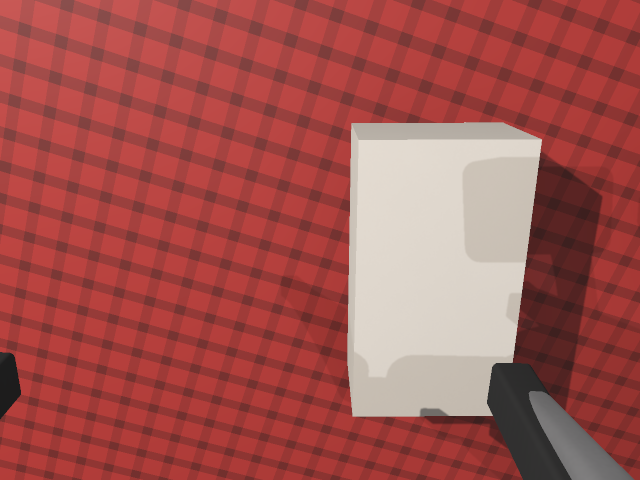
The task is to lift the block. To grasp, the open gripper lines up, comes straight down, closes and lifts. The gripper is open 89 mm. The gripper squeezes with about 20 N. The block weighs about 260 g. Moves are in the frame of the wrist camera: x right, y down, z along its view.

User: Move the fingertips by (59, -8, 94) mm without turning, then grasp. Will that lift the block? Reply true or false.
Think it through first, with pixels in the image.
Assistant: Open fingertips: (325, 287) and (572, 293)
Their height above the table: 48 mm
Way in: clear.
Between the pads: nothing. They close 7 mm short of it.
Answer: false
